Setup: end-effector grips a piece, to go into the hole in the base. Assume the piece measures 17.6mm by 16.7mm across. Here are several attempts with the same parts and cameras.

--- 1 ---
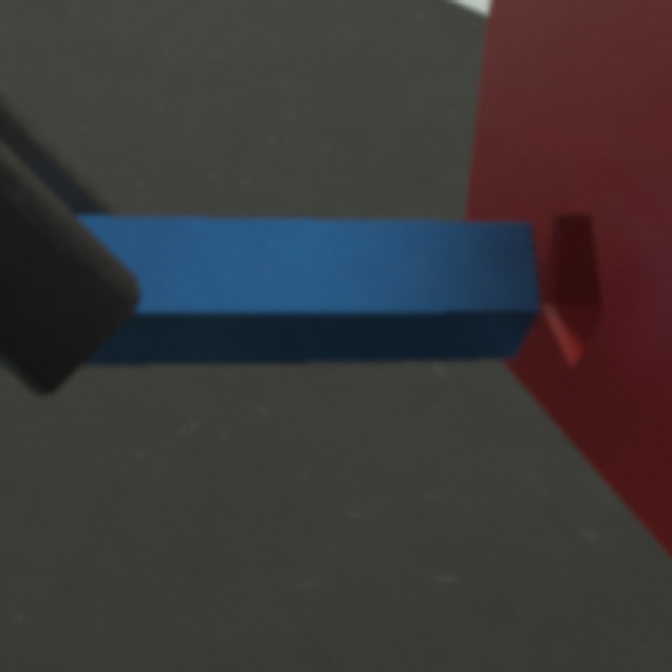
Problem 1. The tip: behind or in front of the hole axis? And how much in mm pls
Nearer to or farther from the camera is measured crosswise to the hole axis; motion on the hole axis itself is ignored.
0 mm

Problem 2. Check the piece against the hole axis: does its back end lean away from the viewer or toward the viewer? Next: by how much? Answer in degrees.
0°

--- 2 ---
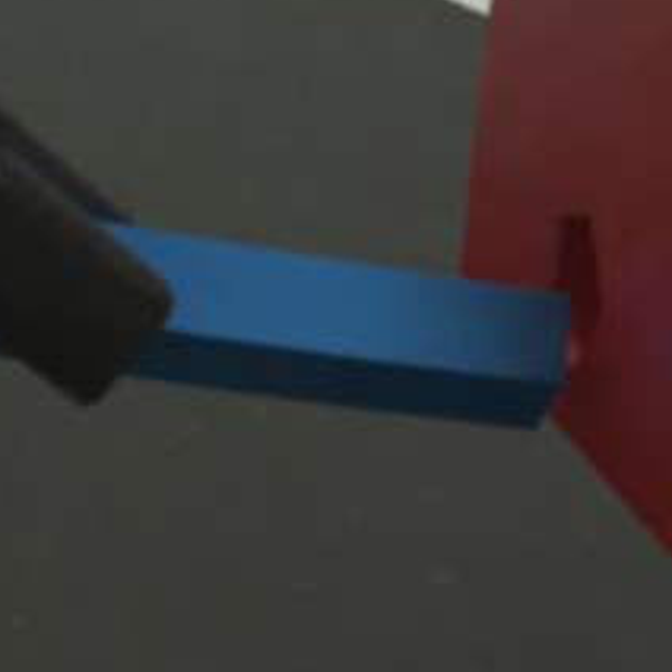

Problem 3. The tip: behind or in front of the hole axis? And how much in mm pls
3 mm in front

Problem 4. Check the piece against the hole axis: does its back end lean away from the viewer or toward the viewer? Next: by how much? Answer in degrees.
3° away

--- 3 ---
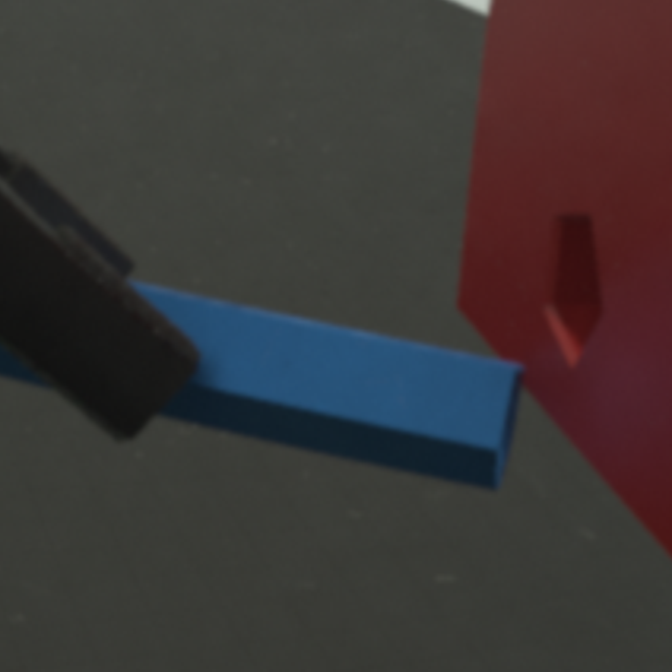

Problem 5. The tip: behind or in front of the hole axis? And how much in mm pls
14 mm behind

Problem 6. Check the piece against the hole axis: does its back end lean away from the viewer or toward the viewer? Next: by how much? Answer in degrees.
24° away

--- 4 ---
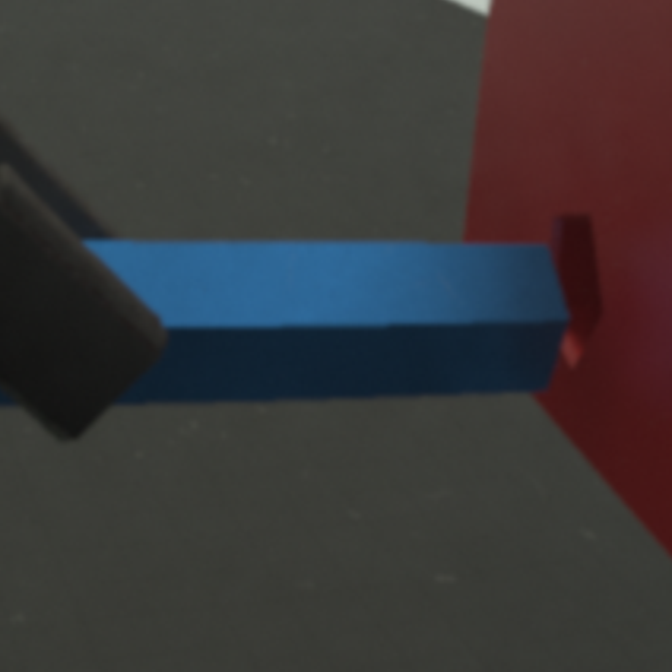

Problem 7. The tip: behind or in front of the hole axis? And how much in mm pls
4 mm in front

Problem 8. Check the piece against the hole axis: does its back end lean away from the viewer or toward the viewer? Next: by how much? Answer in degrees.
2° toward

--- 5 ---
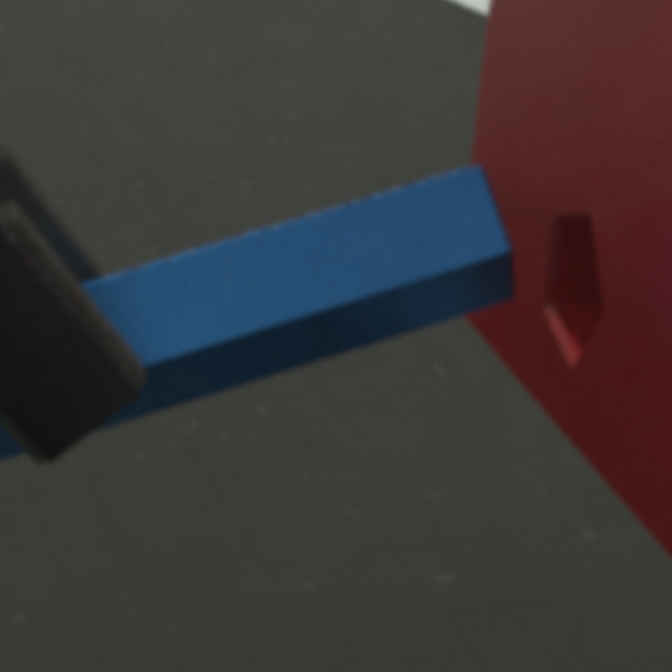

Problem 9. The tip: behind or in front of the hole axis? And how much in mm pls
3 mm in front

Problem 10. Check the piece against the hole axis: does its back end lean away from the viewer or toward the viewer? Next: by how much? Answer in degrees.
11° away

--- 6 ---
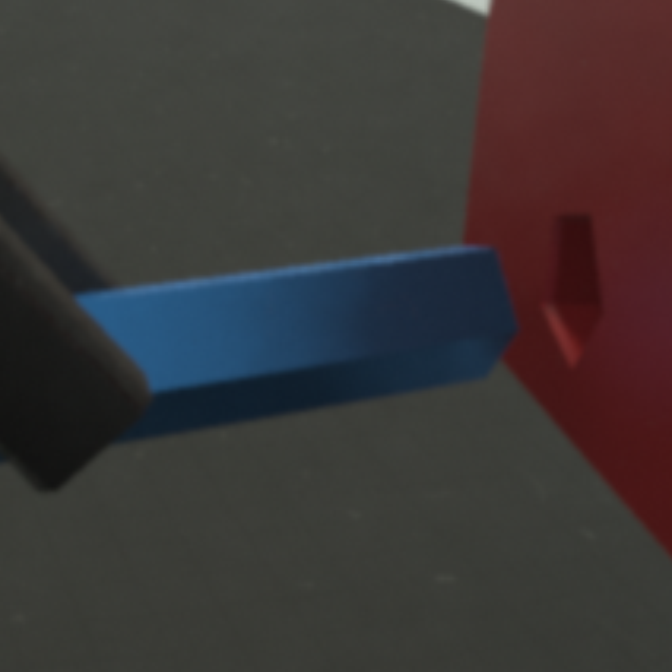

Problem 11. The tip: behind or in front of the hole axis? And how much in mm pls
9 mm behind

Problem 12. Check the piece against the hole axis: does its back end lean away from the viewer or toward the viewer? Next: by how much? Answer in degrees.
14° toward

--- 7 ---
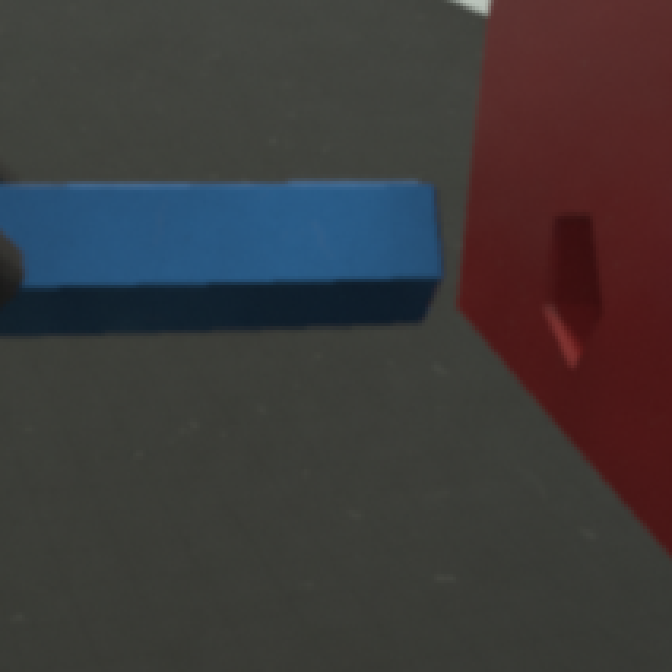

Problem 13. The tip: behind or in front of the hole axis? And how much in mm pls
2 mm in front

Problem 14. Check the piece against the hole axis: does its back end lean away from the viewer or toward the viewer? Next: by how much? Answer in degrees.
0°

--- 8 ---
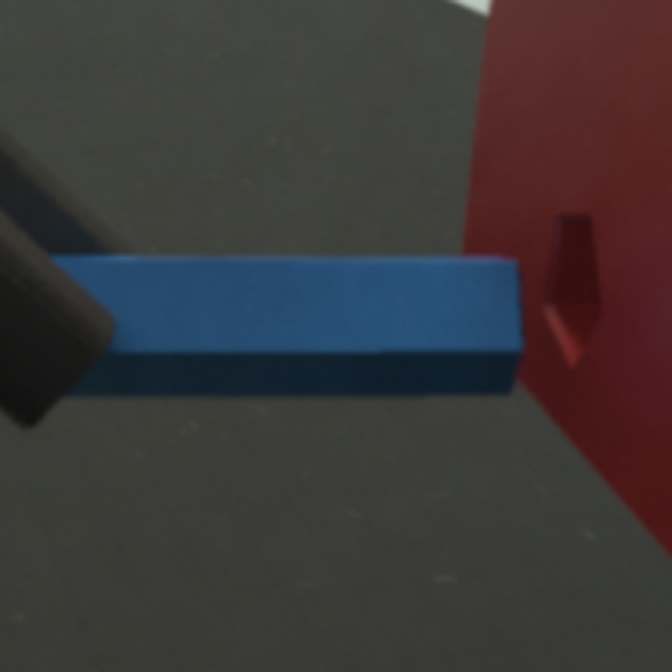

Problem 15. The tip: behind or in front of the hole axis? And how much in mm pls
2 mm behind

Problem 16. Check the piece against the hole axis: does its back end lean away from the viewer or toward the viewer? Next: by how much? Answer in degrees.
10° away
